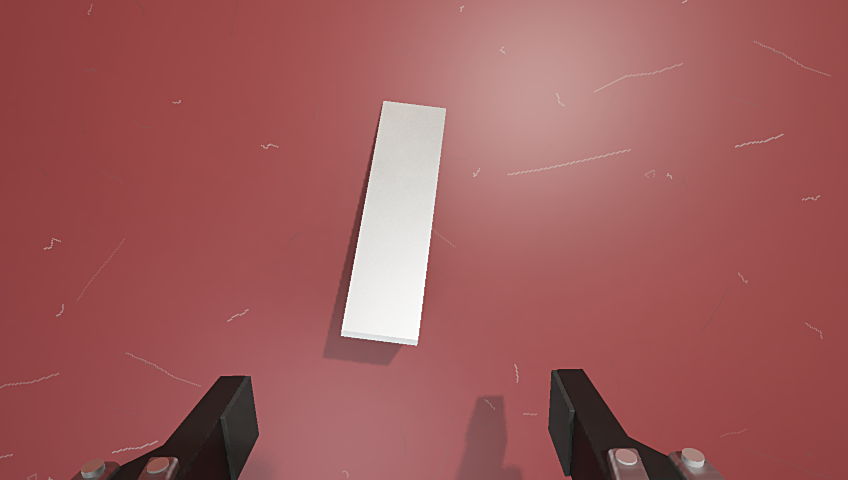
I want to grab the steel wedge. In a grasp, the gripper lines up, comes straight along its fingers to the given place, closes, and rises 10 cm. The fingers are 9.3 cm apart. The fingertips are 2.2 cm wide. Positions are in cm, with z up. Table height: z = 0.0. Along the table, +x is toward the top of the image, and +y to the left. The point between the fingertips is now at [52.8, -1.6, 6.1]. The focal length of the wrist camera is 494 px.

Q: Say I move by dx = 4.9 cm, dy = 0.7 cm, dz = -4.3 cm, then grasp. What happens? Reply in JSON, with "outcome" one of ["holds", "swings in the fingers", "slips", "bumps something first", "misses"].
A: {"outcome": "holds"}
